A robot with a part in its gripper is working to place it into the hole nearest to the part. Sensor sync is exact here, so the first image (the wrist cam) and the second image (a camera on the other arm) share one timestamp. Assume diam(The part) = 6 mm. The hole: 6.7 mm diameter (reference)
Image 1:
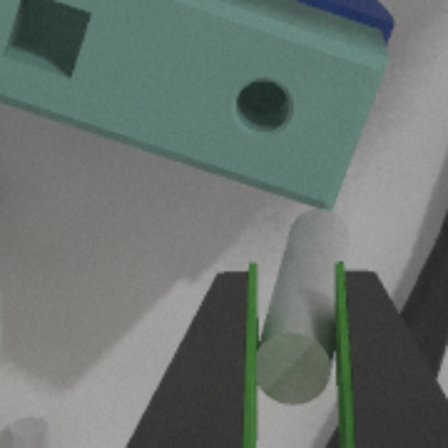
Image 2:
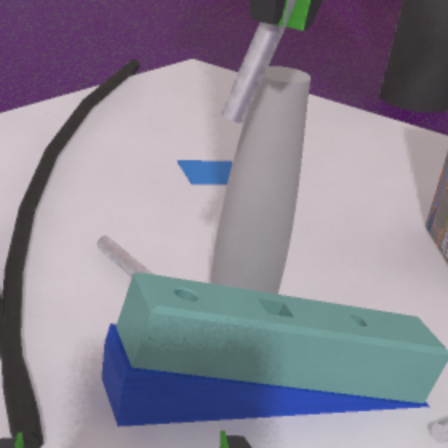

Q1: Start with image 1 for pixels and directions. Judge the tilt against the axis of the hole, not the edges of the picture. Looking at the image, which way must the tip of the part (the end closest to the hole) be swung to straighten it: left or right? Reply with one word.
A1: left
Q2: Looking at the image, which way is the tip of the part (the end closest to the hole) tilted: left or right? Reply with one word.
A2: right
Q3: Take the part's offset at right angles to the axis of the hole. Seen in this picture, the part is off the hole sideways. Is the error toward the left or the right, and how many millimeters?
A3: Toward the right, 6.1 mm
